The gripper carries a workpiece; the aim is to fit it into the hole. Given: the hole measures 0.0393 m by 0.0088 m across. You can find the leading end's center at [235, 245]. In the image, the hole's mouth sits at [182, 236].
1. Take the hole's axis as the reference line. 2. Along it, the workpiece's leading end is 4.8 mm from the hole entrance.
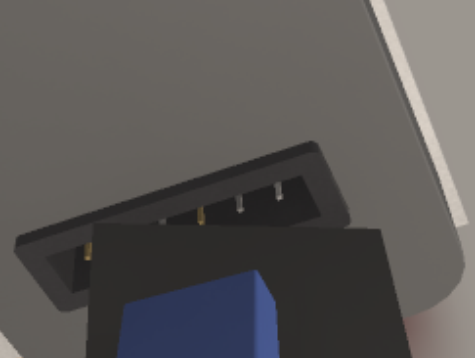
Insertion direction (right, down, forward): [-0.04, -0.55, 0.84]
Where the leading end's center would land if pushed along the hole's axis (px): [232, 218]
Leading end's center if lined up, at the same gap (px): [182, 263]
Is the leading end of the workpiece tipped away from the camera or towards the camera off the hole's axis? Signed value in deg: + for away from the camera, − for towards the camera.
-1
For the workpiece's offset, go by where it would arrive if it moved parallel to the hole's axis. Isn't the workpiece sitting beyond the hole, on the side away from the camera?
No
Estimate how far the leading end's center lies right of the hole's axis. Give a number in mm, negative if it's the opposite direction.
7.4
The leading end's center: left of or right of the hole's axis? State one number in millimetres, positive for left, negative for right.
-7.4
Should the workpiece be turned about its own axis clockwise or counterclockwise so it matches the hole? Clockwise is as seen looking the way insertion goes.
Counterclockwise
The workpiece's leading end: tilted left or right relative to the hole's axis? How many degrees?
0 degrees
